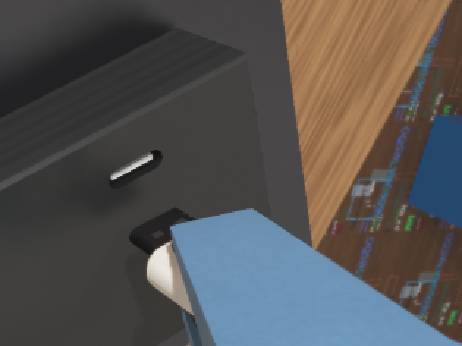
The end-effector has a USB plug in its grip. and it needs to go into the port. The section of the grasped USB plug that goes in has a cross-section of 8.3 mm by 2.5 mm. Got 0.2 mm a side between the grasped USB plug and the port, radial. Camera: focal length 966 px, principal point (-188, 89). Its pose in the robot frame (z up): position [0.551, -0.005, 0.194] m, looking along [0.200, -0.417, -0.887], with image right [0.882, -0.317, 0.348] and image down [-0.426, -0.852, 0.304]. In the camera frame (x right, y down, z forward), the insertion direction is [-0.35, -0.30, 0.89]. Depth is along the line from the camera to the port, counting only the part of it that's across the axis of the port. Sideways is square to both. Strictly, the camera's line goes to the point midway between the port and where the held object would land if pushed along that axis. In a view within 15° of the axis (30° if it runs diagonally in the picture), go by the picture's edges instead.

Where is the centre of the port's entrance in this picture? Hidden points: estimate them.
(135, 169)
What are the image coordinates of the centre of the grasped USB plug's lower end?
(153, 224)
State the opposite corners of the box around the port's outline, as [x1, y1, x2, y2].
[109, 149, 162, 189]
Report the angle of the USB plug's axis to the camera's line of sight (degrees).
48°
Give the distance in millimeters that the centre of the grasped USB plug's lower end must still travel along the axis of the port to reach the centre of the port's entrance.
3.8 mm
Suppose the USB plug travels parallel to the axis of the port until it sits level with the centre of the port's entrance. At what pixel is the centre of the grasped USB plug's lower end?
(135, 213)
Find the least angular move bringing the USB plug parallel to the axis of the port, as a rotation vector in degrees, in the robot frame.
[0, 0, 0]
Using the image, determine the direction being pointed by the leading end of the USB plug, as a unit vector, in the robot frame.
[0.00, 0.00, -1.00]
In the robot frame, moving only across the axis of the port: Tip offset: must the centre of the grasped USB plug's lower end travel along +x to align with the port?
Yes
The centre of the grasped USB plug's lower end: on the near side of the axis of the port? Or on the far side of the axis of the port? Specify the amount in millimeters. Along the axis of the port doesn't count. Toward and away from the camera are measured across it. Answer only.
Far side, 4.3 mm
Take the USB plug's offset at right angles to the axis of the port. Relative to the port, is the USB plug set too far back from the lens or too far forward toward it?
Too far back from the lens, 4.3 mm.
